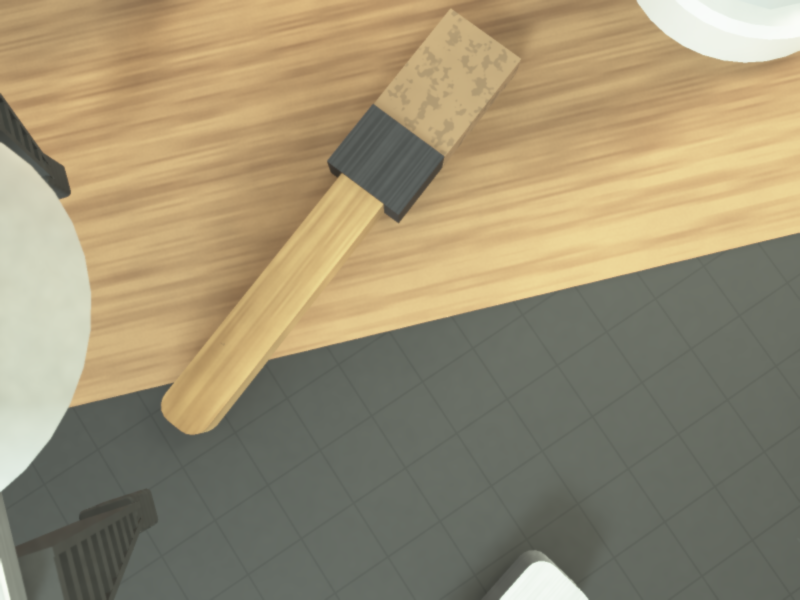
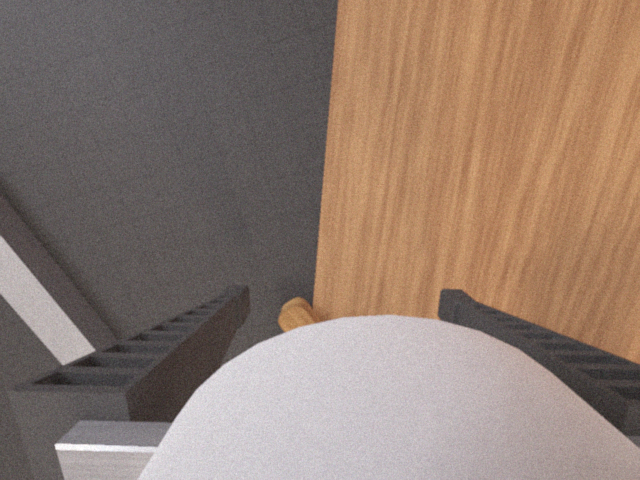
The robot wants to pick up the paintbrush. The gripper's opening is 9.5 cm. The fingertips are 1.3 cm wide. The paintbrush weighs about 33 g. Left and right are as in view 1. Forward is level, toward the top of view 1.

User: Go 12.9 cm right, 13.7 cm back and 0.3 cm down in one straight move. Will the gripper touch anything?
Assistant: No.
